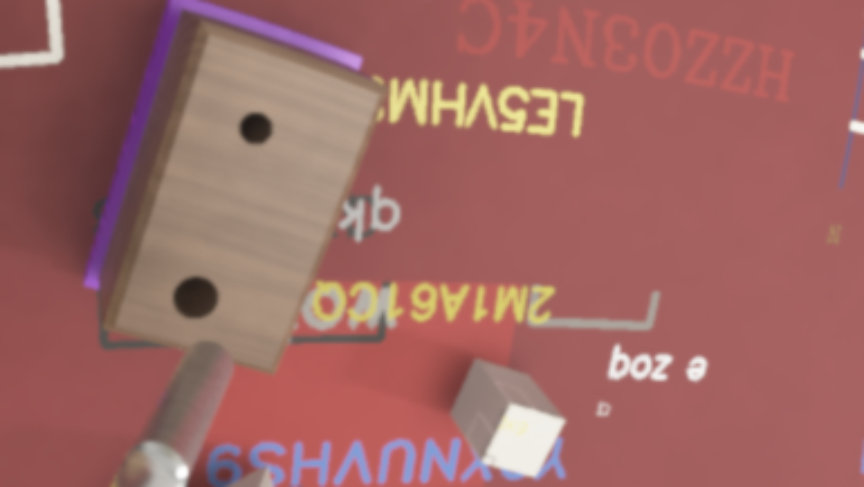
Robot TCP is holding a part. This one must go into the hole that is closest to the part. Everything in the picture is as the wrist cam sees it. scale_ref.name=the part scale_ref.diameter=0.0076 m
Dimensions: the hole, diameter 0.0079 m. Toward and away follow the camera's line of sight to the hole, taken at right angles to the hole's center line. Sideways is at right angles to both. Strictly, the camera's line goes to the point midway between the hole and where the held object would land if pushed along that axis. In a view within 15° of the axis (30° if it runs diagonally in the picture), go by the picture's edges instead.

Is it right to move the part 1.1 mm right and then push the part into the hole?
No. Swing the part's rear end 16 degrees right and 9 degrees away from the camera, pivoting on its leading end. Then make that move, and push it straight in.

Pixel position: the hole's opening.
(195, 297)

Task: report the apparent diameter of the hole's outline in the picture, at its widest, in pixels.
47 px

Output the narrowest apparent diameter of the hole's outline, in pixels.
43 px

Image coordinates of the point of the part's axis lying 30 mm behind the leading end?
(162, 455)

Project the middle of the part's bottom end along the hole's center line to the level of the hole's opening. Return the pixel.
(190, 301)
